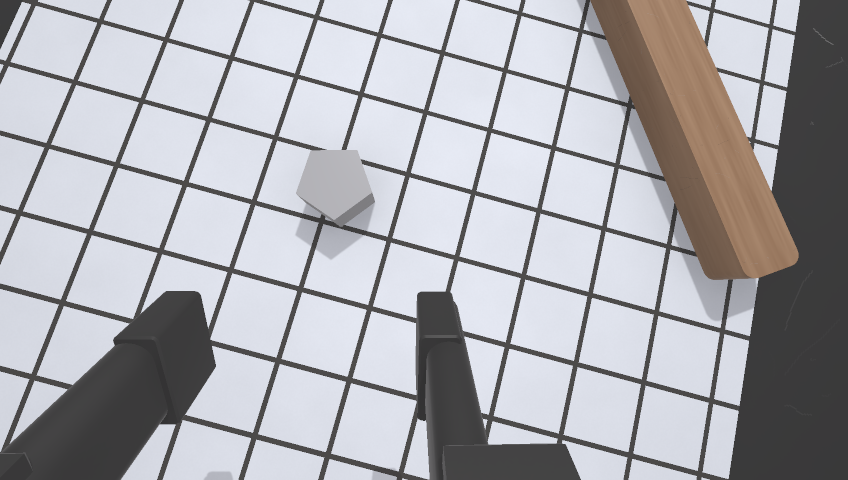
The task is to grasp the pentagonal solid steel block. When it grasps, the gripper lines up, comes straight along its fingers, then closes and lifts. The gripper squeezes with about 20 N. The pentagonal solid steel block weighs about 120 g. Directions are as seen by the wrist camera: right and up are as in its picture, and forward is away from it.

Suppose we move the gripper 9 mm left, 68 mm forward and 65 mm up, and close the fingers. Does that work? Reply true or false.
true

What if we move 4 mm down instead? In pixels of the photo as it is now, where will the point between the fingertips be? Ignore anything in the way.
(314, 343)

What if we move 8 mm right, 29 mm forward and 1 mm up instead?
(359, 310)
